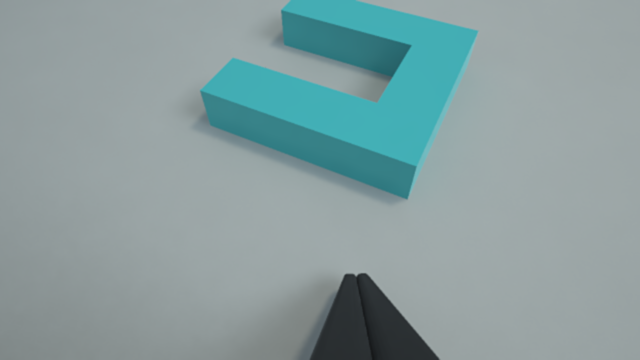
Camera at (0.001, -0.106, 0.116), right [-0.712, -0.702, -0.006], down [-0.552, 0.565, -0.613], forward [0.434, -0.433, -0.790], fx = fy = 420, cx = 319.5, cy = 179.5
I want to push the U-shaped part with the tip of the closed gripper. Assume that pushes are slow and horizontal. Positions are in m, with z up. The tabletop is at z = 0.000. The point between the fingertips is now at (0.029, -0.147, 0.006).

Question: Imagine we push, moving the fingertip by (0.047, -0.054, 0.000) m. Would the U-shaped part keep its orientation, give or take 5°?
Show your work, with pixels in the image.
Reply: The push goes from (355, 284) to (358, 108).
In the image, it goes mostly up.
The center of mass is at (360, 80). Projected to the push's height, it's at (360, 86).
The push's line passes through the center of mass.
Pushing up, through the center of mass, slides it with almost no turn.
Answer: Yes
